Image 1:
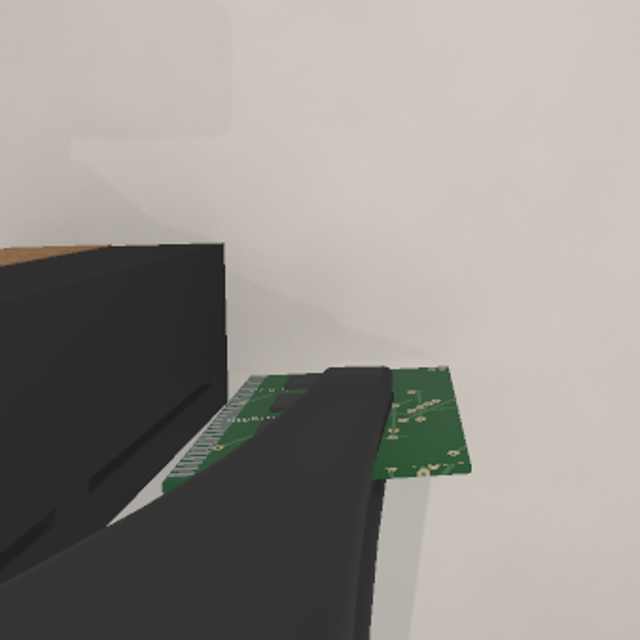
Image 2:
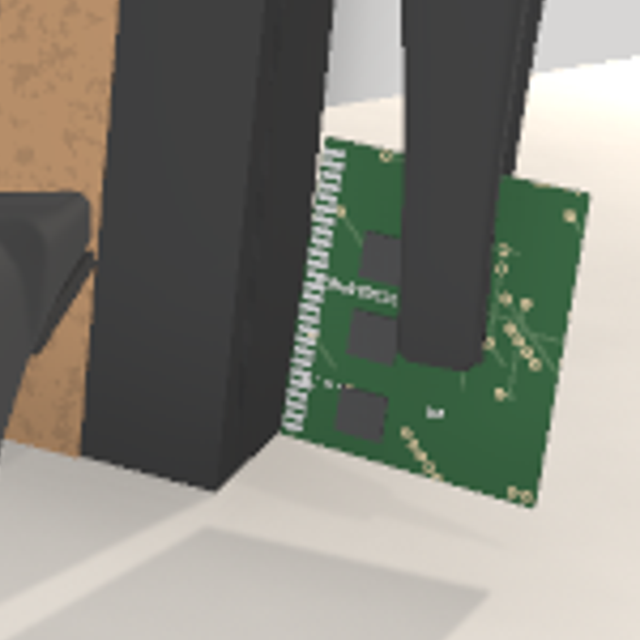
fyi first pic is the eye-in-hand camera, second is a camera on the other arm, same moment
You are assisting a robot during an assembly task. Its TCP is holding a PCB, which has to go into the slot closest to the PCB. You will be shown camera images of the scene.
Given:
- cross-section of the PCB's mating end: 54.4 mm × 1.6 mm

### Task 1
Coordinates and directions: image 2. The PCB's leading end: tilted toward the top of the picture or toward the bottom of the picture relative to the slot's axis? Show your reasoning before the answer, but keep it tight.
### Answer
Leading end at (303, 286)
30 mm back along its center line: (468, 329)
If it were straight, that would be at (470, 321)
The difference has a component of 8.2 px toward the bottom of the picture
At about 6.0 px/mm, that's 8.2 / 6.0 = 1.4 mm
Its rear end leans asin(1.4 / 30) = 3° that way, so its leading end points toward the top of the picture
Answer: up
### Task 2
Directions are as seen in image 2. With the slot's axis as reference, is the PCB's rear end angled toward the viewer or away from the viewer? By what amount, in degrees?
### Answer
away, 1 degree
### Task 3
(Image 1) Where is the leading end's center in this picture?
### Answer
(214, 422)
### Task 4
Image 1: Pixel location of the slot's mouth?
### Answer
(166, 421)
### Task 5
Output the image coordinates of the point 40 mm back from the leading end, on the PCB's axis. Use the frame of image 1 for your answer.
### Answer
(427, 410)
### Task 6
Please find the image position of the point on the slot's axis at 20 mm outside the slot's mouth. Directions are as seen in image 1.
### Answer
(272, 417)
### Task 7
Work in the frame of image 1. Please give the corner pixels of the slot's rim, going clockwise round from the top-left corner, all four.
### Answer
(88, 480), (215, 373), (215, 384), (88, 497)
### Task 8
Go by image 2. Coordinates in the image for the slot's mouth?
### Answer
(252, 282)
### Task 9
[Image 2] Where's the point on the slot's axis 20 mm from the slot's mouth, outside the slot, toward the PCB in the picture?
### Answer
(359, 304)
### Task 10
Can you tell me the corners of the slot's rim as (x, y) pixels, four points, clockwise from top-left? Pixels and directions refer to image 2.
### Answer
(265, 131), (270, 130), (240, 428), (234, 432)
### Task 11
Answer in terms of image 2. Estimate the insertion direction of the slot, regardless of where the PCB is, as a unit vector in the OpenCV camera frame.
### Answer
[-0.93, -0.13, 0.36]
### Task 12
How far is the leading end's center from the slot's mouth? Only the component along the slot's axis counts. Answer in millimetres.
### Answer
9.6 mm
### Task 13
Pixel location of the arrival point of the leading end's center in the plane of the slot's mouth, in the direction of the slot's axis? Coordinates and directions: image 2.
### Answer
(253, 276)
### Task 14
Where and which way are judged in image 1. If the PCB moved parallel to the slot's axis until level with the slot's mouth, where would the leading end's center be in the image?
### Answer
(163, 423)
